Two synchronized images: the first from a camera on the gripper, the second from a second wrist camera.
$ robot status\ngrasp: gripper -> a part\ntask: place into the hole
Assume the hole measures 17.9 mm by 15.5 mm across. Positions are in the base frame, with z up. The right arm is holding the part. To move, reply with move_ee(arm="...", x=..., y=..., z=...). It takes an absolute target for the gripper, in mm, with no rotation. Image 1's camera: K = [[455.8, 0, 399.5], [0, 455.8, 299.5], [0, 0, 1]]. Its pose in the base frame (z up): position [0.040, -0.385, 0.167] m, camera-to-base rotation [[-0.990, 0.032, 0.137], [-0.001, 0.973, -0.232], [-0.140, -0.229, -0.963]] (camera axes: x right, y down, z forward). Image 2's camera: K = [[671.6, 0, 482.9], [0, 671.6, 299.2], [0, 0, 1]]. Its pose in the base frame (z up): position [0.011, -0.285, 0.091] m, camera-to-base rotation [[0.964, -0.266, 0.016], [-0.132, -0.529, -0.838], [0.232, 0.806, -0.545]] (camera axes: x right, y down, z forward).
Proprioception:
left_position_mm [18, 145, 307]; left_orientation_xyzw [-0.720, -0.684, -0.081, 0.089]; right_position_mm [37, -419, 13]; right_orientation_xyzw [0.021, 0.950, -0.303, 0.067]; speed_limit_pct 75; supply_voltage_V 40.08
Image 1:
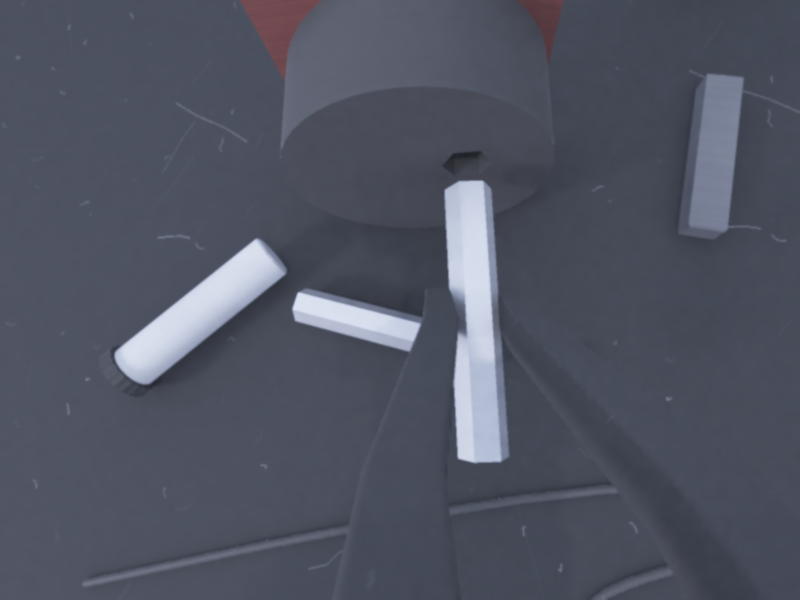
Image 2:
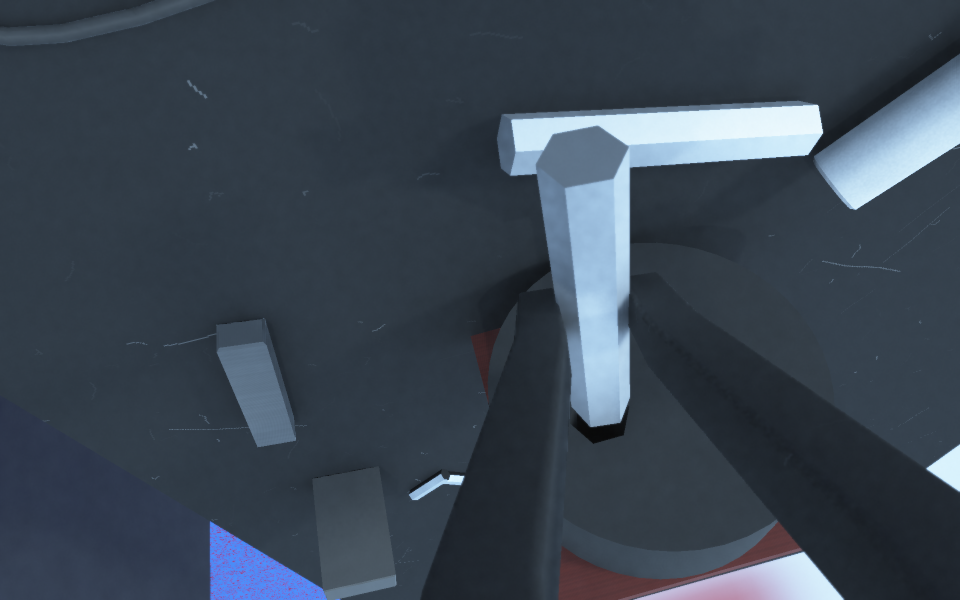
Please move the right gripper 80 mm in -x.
move_ee(arm="right", x=-43, y=-419, z=13)
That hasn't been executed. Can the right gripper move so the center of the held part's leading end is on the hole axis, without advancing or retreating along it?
move_ee(arm="right", x=37, y=-419, z=13)
